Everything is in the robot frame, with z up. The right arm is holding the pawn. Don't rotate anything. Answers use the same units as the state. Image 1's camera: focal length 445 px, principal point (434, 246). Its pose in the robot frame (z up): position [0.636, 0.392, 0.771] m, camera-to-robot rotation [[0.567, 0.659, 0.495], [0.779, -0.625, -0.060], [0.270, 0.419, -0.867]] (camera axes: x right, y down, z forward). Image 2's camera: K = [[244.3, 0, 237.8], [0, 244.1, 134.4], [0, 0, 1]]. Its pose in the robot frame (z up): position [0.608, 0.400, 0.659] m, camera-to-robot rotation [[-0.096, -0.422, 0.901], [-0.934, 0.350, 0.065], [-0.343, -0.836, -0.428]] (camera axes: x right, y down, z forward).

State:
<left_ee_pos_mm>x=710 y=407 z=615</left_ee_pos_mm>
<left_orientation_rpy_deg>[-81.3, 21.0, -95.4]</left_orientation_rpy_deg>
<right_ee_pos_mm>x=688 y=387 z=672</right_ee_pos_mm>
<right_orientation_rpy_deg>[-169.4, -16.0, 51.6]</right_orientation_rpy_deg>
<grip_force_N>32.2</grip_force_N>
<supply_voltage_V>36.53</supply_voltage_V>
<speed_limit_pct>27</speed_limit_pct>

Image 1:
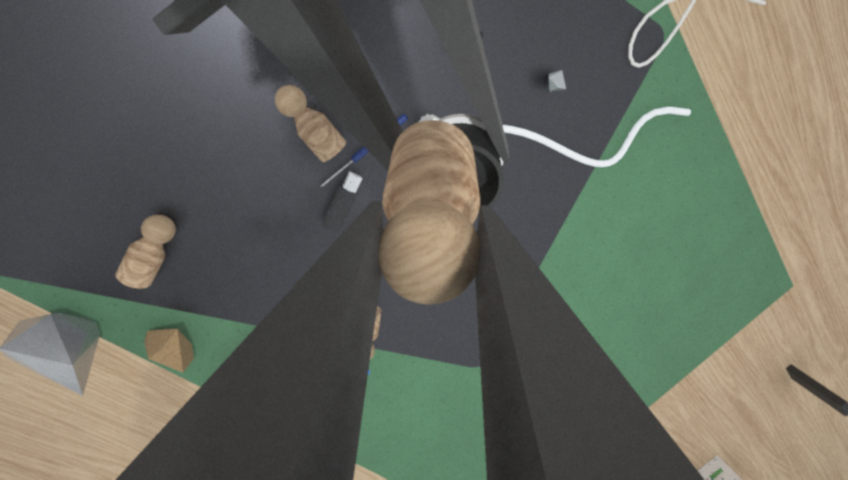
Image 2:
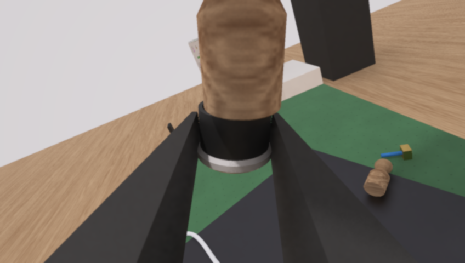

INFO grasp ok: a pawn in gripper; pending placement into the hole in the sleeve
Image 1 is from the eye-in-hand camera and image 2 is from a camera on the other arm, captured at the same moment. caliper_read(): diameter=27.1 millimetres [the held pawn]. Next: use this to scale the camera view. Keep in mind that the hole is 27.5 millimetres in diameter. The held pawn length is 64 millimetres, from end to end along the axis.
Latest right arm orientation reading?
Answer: [-169.4, -16.0, 51.6]

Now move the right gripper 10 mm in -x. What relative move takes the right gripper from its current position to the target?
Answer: x=-10 y=0 z=0
